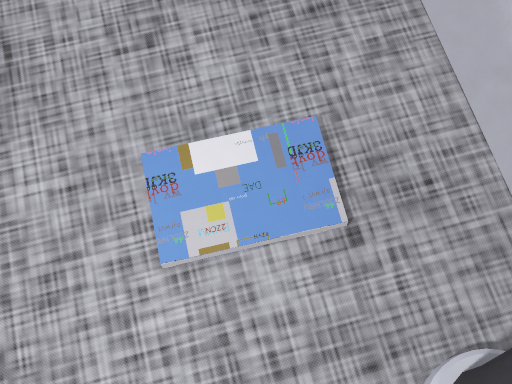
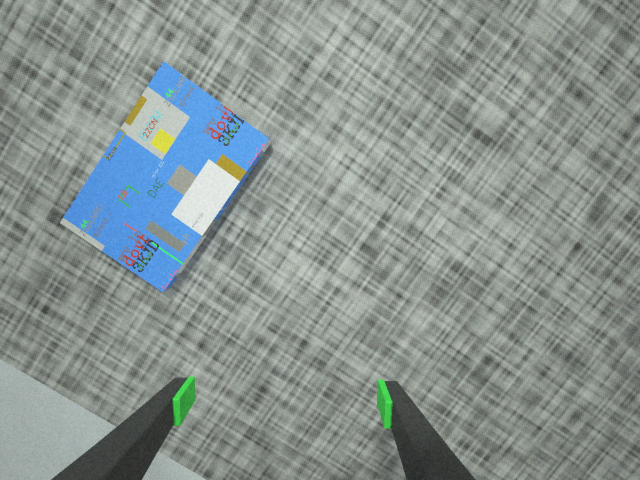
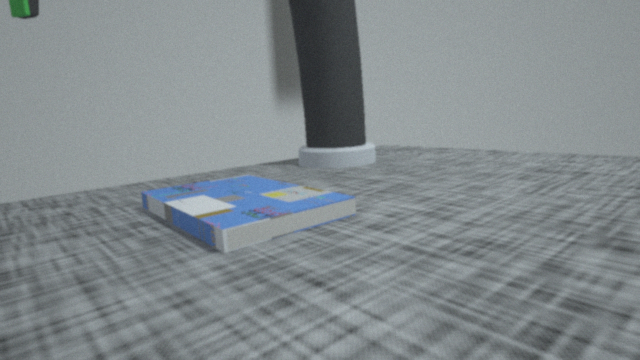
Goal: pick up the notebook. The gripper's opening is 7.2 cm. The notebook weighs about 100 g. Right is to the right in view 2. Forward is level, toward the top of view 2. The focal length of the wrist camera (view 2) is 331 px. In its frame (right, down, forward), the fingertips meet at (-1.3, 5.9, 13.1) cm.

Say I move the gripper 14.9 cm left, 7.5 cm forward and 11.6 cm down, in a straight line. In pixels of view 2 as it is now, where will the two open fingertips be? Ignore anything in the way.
(39, 198) and (141, 201)

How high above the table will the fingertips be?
0.3 cm

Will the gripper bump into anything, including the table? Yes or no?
Yes

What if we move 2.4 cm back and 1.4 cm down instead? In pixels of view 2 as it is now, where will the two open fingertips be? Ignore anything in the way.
(208, 420) and (370, 423)

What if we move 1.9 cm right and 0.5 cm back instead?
(243, 399) and (423, 402)

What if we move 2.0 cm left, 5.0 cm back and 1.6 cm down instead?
(168, 470) and (324, 472)

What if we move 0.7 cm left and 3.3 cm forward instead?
(172, 308) and (359, 312)

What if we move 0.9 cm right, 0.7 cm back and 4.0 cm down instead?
(242, 357) and (380, 360)
